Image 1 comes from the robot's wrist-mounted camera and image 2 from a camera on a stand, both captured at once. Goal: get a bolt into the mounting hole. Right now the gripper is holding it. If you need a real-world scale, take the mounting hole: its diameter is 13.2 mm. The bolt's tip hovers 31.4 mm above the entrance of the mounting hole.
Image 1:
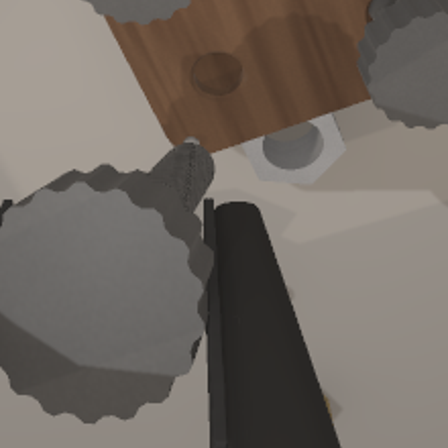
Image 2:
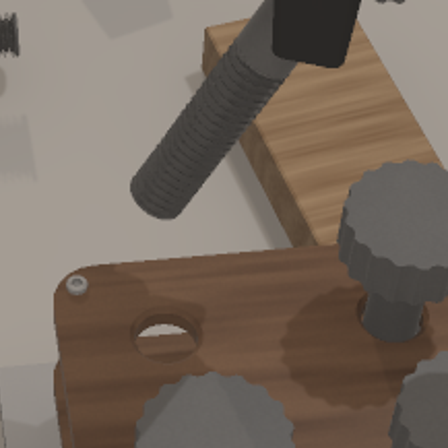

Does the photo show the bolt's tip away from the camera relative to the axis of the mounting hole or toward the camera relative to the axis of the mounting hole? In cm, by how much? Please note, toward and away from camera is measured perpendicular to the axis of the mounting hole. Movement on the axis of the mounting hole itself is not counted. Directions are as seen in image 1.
0.6 cm away
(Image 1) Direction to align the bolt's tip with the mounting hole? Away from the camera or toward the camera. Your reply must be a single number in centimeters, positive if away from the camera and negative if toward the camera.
-0.6
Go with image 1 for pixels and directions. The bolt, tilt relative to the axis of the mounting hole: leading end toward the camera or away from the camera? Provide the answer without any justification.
away
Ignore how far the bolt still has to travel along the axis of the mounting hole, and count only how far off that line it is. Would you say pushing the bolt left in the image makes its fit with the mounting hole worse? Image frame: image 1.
Yes
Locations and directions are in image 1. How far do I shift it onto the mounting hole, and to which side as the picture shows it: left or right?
8 mm to the right
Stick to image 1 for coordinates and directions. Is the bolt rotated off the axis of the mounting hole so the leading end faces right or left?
right
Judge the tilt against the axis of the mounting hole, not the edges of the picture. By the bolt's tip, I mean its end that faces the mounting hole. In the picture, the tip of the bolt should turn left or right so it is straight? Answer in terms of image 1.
left
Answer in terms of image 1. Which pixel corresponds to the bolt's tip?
[189, 167]
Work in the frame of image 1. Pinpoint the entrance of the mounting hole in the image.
[218, 76]
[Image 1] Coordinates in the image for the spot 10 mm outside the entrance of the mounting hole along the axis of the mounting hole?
[220, 96]
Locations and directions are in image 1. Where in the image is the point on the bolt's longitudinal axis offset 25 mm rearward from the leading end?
[169, 193]
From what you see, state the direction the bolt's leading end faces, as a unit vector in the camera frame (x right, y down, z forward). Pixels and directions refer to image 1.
[0.17, -0.03, 0.99]
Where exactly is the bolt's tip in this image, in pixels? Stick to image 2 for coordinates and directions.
[154, 198]
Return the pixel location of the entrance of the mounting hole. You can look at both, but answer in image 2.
[166, 334]
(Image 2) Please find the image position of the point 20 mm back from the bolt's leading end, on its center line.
[206, 130]
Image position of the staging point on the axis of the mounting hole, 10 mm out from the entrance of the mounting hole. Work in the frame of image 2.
[169, 304]
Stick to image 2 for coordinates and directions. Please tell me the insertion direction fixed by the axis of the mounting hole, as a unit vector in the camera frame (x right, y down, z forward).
[-0.02, 0.55, 0.84]
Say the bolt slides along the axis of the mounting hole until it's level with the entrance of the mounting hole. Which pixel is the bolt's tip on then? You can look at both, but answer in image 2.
[148, 300]
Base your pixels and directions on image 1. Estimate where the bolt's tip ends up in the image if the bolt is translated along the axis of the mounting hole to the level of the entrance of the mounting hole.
[189, 95]
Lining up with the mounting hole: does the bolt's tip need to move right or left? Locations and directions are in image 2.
right
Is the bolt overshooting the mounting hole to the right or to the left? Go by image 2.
left
